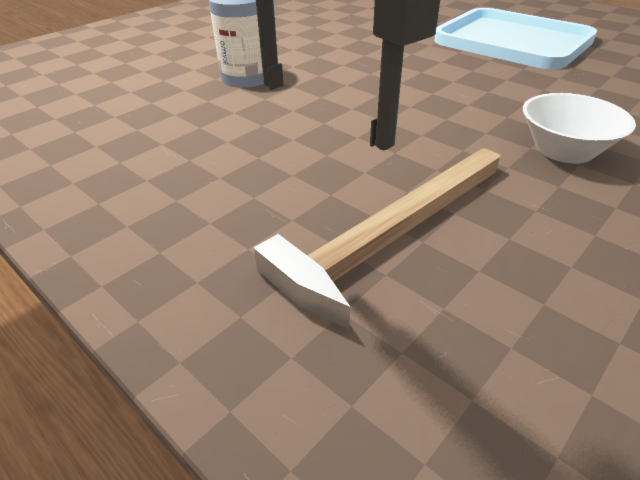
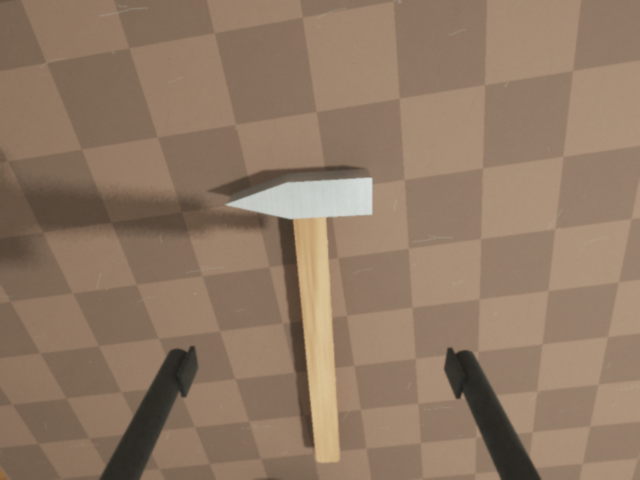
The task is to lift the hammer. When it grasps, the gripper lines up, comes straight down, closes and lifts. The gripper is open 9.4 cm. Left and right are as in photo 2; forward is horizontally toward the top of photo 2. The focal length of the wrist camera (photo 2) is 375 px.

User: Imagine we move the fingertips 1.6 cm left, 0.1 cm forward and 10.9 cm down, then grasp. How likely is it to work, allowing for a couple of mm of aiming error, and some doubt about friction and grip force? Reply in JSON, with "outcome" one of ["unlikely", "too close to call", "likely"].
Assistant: {"outcome": "too close to call"}
